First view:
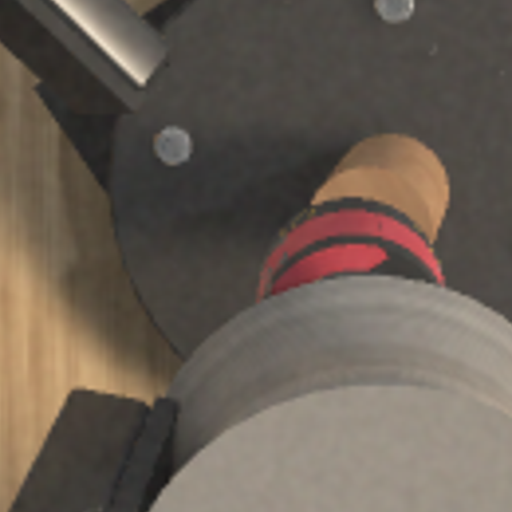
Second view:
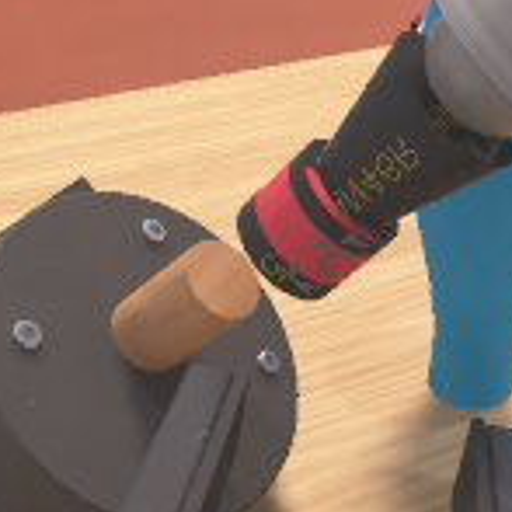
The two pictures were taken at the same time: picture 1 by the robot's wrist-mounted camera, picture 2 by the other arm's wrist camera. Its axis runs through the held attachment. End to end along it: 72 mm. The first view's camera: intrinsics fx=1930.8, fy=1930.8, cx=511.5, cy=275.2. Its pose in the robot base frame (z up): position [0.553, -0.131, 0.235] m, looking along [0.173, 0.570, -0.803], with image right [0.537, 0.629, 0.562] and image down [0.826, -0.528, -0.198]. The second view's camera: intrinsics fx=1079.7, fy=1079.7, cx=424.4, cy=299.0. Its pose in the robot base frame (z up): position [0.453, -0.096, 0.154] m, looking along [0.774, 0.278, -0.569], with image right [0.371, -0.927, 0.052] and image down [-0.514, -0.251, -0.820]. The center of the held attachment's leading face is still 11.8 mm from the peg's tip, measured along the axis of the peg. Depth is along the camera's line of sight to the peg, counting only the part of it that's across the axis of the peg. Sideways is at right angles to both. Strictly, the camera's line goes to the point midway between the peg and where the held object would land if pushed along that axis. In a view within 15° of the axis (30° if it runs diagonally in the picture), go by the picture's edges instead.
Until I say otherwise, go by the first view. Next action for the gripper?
Tilt the held attachment's rear end 9 degrees to the left and 6 degrees toward the top of the picture, pivoting on its leading end. Shift the held attachment 0.6 mm to the right and 3.2 mm toward the top of the picture. Then push it straight on.
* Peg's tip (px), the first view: (369, 230)
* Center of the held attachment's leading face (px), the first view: (350, 283)
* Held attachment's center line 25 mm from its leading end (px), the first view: (357, 372)
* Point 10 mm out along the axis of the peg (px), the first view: (358, 250)
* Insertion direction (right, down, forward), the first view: [0.04, -0.23, 0.97]
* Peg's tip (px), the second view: (223, 278)
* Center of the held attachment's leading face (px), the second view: (284, 250)
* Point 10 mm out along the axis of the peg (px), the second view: (261, 251)
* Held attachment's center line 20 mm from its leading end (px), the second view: (371, 174)
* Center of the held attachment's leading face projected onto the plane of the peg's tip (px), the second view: (240, 282)
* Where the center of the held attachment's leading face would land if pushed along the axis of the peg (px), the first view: (364, 258)
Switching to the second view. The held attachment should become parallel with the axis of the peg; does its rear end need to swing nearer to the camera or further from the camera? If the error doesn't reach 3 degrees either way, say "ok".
Nearer
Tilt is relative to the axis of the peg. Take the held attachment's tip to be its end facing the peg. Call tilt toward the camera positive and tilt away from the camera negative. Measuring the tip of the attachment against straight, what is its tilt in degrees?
+9°
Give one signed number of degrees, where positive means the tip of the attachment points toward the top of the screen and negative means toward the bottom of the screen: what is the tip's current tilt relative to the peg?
-5
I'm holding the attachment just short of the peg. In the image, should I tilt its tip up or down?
Up
